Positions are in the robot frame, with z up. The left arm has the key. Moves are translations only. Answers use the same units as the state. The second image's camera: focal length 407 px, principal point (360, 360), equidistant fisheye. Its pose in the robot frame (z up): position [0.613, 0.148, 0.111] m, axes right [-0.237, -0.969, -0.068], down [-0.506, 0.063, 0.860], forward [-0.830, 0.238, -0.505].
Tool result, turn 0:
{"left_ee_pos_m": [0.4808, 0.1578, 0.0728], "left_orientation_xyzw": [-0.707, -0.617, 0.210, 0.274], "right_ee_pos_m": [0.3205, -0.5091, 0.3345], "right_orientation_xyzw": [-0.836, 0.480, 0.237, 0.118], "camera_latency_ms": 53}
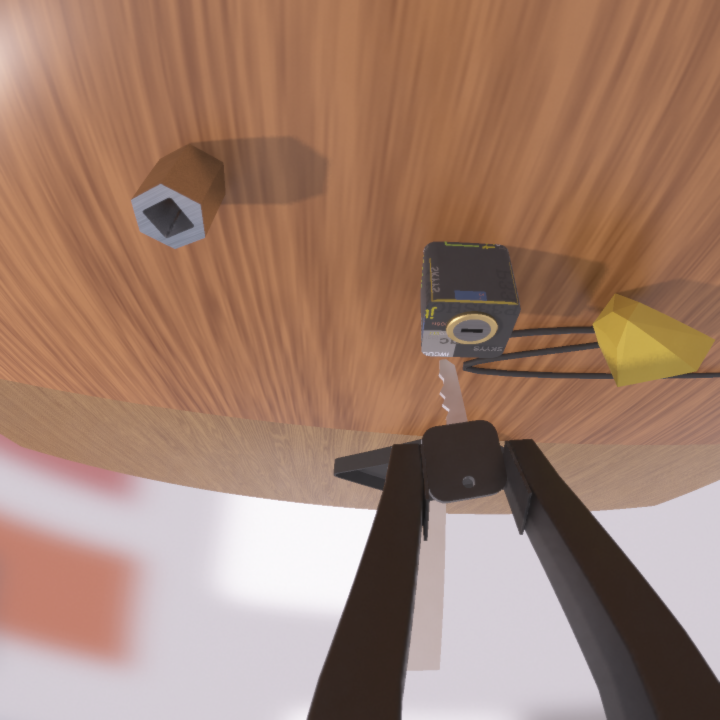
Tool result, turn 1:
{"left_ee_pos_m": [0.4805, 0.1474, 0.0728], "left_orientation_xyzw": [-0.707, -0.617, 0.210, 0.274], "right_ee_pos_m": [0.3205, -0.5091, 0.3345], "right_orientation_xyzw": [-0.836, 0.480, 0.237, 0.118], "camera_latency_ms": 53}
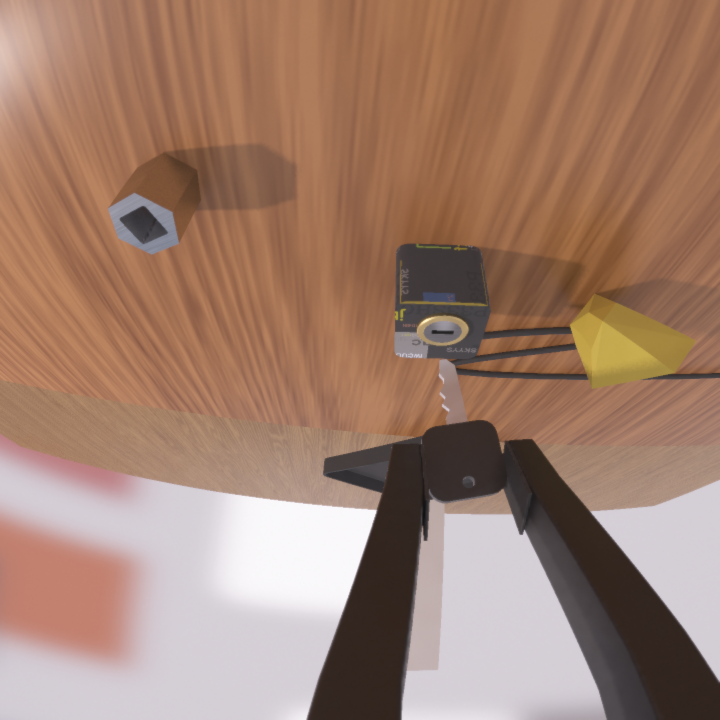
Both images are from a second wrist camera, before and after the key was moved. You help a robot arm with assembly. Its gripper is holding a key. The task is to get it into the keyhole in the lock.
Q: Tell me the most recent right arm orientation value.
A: [-0.836, 0.480, 0.237, 0.118]
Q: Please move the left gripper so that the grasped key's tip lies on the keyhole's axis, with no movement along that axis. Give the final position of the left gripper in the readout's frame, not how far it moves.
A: [0.4901, 0.1465, 0.0728]
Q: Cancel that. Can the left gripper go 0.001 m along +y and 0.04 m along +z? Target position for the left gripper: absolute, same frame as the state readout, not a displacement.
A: [0.4805, 0.1484, 0.1128]
